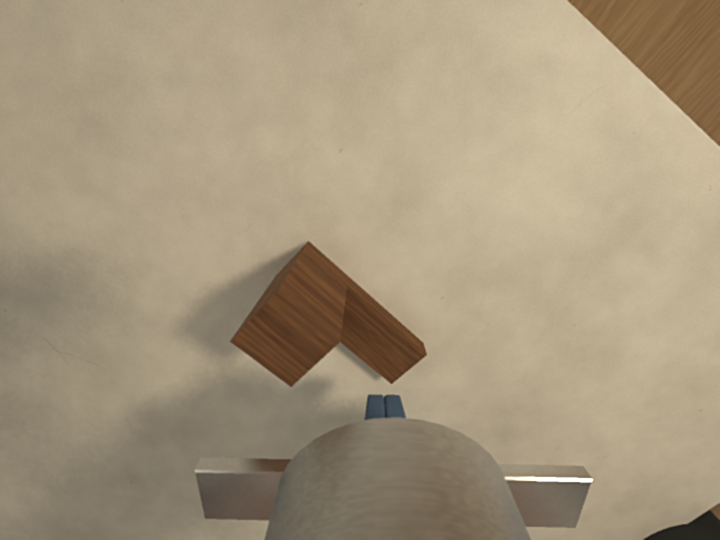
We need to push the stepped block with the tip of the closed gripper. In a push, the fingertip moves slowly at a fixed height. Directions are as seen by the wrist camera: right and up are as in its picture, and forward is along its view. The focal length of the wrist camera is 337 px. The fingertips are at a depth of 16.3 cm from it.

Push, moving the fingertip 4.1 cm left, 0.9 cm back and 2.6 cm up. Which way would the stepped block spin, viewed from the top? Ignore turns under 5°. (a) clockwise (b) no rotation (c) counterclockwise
a

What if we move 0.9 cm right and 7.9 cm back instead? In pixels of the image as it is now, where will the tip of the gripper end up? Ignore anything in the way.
(442, 527)

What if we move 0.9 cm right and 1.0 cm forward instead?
(400, 393)

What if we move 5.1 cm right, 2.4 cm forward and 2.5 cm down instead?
(472, 430)

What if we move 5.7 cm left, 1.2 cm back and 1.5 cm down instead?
(259, 446)

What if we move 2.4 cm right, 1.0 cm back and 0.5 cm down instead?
(437, 421)

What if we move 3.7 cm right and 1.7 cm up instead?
(460, 366)

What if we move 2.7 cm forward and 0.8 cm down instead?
(380, 397)

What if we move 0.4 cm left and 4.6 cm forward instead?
(371, 373)
